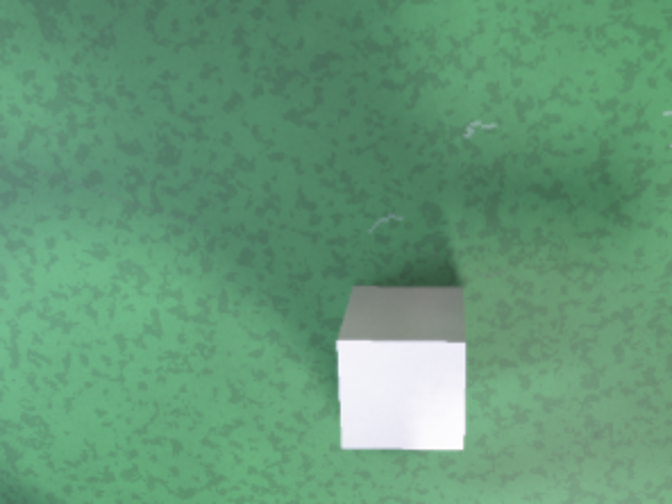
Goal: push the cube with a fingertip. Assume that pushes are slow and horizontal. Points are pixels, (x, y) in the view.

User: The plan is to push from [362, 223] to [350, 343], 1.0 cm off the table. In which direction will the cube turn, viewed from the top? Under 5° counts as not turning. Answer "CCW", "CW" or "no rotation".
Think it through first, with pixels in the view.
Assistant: In the view, it goes mostly down.
The center of mass is at [405, 364].
The push's line passes left of the center of mass.
Pushing down, left of the center of mass, turns it counterclockwise.
Answer: CCW
